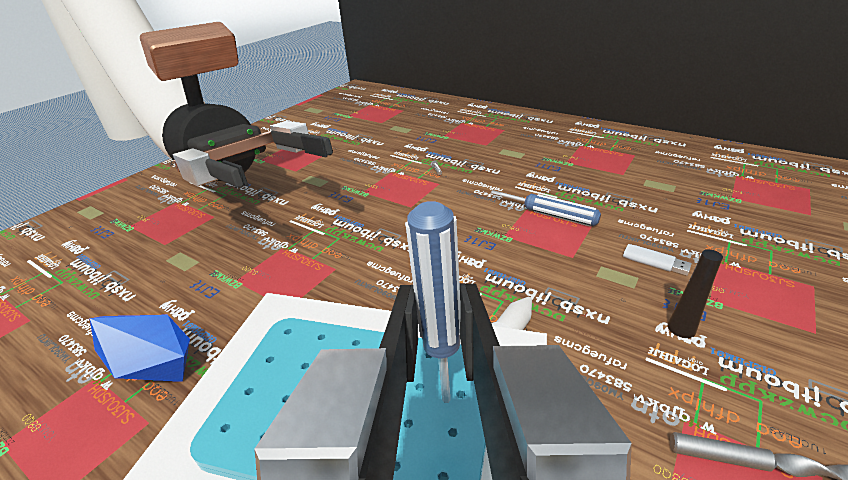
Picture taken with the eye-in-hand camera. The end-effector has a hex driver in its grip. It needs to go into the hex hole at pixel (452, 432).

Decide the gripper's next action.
Roll the hex driver 14° clockwise, as seen from its top. Shift the hex driver 2 mm right and 11 mm to the near side. Then guide it straight in.
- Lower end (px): [446, 400]
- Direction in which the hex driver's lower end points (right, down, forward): [0.07, 0.81, 0.59]
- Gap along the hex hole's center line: 9 mm
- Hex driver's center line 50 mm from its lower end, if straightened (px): [443, 326]
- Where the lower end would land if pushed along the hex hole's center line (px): [446, 411]
